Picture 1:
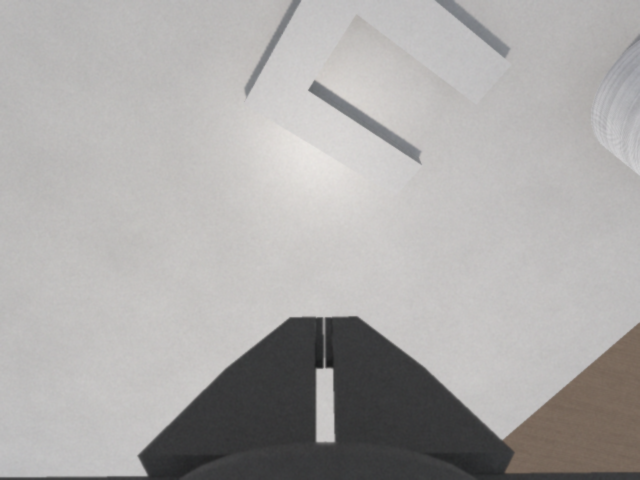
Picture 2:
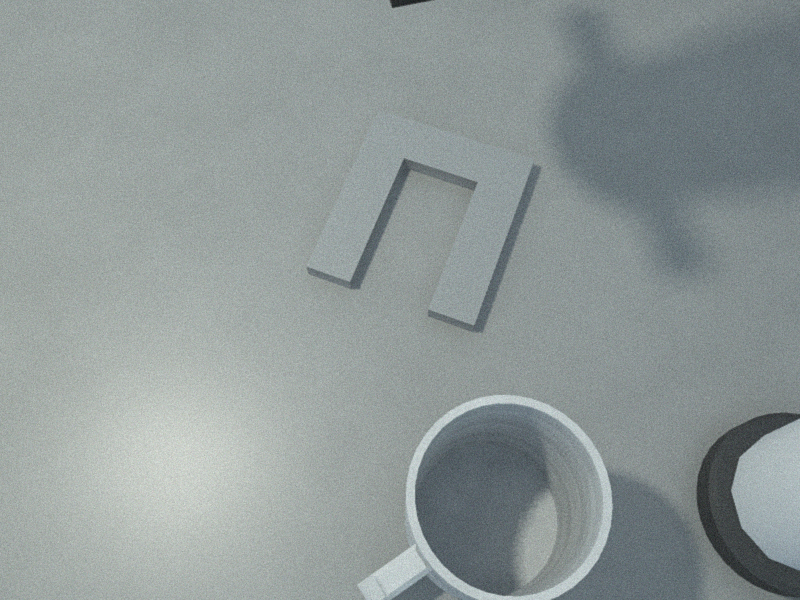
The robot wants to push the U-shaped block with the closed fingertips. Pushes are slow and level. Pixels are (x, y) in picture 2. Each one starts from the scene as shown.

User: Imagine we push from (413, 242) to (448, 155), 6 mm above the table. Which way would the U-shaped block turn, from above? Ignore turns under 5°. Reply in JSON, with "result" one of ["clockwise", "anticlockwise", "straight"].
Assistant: {"result": "straight"}

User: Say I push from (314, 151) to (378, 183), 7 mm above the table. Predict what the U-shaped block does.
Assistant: It slides along with almost no turn.

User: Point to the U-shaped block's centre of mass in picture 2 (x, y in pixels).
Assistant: (427, 205)

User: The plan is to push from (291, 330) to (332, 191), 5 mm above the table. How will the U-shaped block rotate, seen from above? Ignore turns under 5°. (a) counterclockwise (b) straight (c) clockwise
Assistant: c

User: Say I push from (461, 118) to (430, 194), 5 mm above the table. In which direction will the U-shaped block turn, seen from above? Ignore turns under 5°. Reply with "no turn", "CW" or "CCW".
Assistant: no turn

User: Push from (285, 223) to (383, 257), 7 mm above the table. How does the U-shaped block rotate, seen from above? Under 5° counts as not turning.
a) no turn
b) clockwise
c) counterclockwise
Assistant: c
